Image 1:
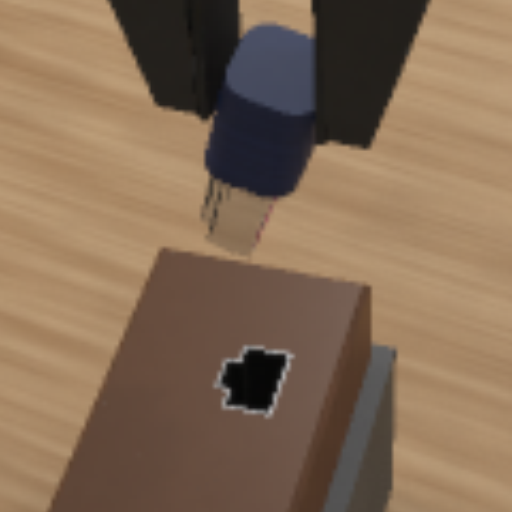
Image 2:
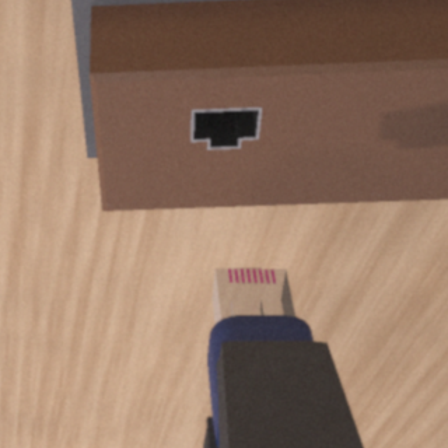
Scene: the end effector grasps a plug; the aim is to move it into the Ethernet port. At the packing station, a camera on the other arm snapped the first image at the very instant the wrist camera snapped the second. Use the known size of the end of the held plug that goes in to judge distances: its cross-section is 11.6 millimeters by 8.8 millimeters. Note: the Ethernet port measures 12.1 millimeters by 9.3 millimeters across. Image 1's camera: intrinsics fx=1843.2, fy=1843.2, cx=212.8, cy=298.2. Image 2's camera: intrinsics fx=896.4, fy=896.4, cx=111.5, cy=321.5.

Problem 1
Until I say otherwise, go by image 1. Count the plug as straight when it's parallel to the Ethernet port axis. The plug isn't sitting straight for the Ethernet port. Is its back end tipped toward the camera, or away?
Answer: Toward
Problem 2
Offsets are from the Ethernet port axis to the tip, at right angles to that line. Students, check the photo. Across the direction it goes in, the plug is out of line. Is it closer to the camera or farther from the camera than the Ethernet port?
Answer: Closer
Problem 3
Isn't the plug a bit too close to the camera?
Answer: Yes
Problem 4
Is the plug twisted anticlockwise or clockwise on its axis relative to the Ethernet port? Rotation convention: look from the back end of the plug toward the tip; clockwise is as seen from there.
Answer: clockwise
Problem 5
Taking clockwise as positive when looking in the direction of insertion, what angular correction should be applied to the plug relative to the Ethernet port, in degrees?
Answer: -3°
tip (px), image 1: x=240, y=223
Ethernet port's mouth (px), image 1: x=257, y=380
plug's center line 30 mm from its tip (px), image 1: x=279, y=78
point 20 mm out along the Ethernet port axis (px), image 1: x=252, y=297
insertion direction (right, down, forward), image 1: [0.06, 0.66, 0.75]
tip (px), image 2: x=248, y=282
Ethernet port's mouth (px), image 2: x=225, y=124
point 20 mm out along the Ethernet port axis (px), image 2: x=233, y=203
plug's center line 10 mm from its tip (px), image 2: x=254, y=323
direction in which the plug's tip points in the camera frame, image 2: [0.01, -0.67, 0.74]
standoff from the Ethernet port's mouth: 37.2 mm
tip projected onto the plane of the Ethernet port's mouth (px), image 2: x=231, y=127
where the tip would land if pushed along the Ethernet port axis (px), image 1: x=251, y=384
